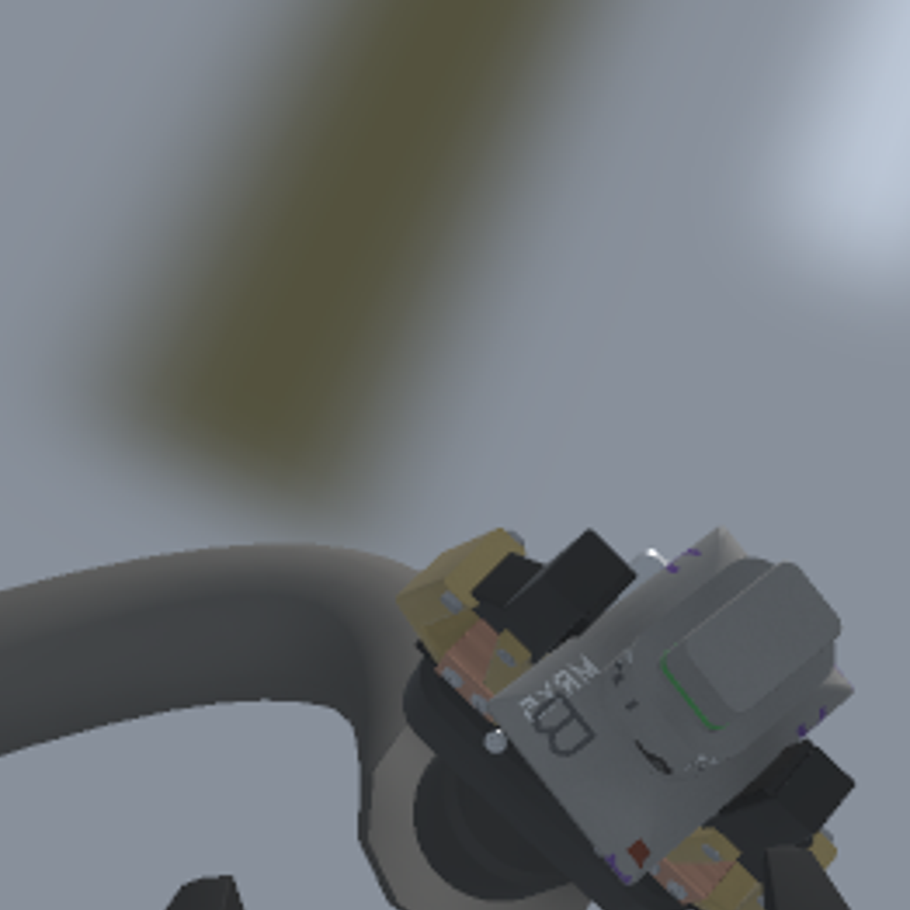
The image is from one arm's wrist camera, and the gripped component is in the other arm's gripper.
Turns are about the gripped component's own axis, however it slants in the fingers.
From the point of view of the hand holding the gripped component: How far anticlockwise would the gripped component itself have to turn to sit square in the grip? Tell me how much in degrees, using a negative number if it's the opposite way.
-8.6
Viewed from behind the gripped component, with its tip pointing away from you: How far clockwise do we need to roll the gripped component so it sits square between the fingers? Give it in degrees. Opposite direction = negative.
8.6
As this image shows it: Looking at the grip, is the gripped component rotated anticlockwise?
no
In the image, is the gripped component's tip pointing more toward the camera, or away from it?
toward
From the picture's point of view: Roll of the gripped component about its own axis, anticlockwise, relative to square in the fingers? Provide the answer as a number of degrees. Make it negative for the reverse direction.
-8.6
